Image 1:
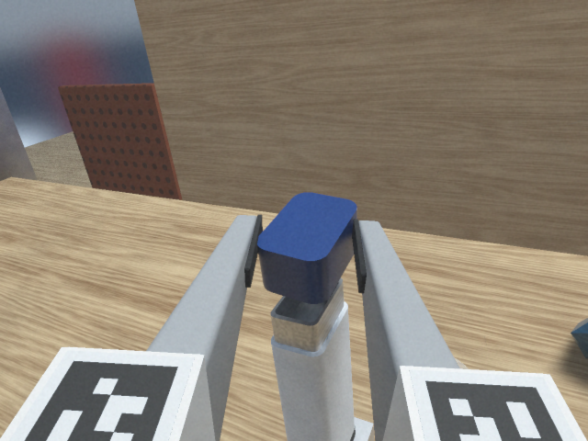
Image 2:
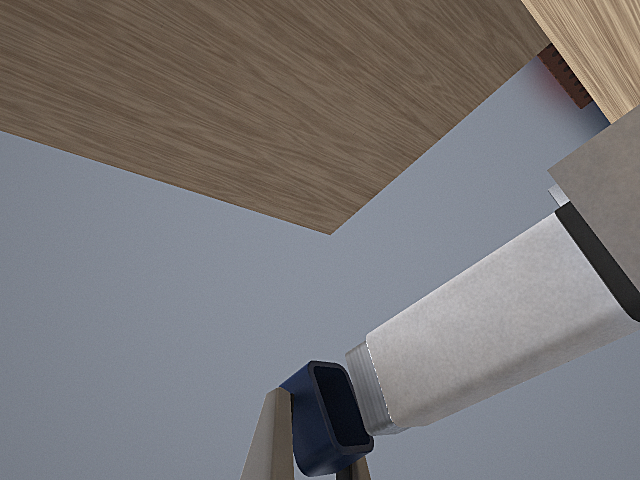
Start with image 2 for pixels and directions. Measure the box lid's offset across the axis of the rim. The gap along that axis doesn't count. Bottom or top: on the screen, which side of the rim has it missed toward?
top

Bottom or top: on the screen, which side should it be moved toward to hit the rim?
bottom

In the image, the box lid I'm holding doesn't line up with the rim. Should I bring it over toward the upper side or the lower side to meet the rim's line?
lower

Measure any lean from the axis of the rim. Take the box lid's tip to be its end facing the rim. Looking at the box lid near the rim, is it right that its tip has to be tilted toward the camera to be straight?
Yes

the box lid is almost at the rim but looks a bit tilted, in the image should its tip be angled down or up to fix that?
its tip should be angled down.

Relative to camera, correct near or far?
Far

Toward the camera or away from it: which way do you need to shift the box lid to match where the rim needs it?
Away
